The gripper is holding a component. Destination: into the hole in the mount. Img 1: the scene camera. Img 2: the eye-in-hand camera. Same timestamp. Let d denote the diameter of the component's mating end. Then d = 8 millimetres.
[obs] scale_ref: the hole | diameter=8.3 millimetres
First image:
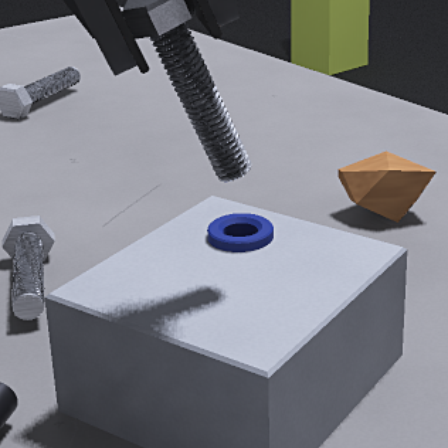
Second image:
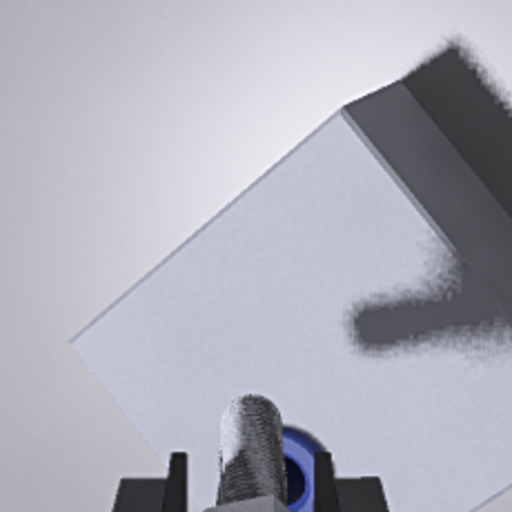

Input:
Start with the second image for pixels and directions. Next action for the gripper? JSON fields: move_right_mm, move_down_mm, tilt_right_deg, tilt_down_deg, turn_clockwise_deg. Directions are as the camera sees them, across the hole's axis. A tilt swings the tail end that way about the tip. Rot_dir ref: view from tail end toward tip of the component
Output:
{"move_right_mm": -5.2, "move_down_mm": 18.7, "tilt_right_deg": -22, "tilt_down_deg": -1, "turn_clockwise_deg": 0}
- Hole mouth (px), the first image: (240, 226)
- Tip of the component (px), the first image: (235, 171)
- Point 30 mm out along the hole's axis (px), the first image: (237, 107)
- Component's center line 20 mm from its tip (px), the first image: (196, 90)
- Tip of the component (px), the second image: (251, 422)
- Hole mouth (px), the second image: (276, 482)
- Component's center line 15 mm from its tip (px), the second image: (251, 471)
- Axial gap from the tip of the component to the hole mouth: 23 mm
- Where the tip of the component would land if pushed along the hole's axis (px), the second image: (310, 366)
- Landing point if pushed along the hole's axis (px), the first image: (237, 266)
